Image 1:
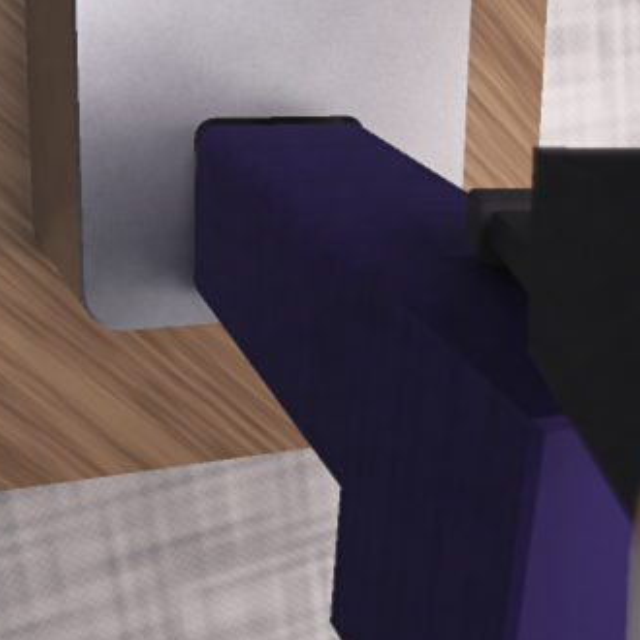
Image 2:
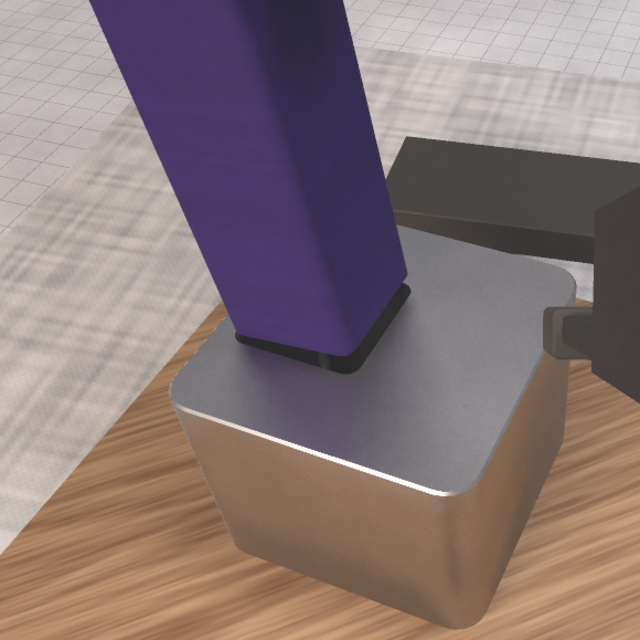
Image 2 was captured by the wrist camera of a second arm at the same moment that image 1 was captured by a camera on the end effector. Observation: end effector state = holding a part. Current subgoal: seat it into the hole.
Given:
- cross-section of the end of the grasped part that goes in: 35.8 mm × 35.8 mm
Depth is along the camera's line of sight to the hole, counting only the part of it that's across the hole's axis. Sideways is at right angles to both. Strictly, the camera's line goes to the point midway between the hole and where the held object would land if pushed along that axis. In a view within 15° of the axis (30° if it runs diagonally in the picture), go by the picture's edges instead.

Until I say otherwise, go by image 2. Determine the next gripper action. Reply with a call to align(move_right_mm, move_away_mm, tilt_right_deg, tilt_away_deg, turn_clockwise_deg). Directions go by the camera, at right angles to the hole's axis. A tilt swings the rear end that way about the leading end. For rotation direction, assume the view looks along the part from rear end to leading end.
align(-0.3, -0.9, 5, -4, 0)
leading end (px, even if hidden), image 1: (280, 208)
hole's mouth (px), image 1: (281, 204)
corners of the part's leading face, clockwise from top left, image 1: (202, 130), (361, 127), (350, 279), (198, 290)
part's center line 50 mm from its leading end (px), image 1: (375, 296)
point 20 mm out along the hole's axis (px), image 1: (315, 223)
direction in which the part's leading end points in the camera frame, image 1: [-0.41, -0.33, 0.85]
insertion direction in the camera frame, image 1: [-0.42, -0.21, 0.88]
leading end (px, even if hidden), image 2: (324, 303)
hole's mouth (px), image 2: (324, 312)
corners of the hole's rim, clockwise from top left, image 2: (299, 254), (415, 286), (353, 377), (228, 339)
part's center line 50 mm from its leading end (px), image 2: (266, 132)
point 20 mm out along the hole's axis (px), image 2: (312, 253)
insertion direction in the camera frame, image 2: [0.01, 0.63, 0.77]
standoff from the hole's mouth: 2.1 mm
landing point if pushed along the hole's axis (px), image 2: (325, 309)
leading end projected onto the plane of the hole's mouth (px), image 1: (276, 206)
